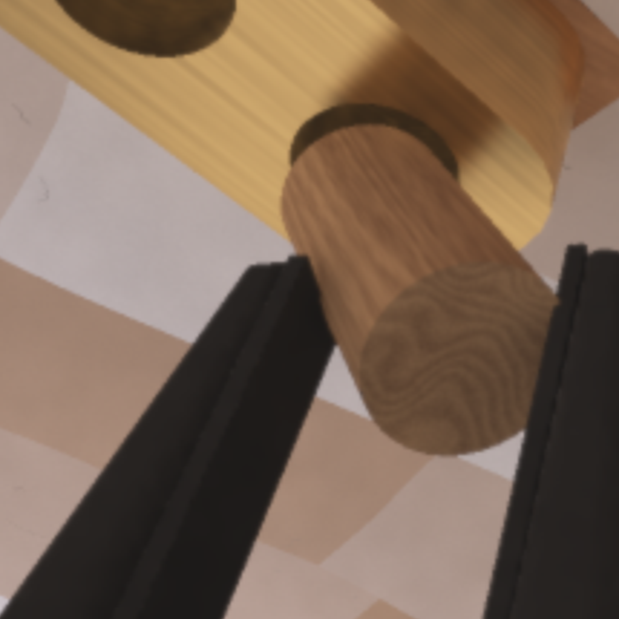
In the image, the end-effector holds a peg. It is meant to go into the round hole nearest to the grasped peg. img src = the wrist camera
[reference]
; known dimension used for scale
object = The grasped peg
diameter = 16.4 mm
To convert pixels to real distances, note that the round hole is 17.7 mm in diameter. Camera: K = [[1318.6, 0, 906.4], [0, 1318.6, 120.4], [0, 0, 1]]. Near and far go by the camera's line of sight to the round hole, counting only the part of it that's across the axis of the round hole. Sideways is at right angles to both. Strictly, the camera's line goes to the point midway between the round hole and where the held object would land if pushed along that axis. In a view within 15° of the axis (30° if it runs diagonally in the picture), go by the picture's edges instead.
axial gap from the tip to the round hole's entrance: 5 mm
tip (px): (365, 199)
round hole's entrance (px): (375, 170)
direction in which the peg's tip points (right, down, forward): [-0.52, -0.24, 0.82]
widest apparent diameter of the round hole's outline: 173 px
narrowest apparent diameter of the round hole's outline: 126 px

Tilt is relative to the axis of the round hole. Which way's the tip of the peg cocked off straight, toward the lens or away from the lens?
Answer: Away

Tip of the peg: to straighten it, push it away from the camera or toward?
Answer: Toward
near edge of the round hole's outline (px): (401, 111)
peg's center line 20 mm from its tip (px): (406, 262)
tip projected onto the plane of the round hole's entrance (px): (377, 173)

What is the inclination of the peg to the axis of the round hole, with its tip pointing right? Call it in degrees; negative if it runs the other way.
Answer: -16

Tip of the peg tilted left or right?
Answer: Left
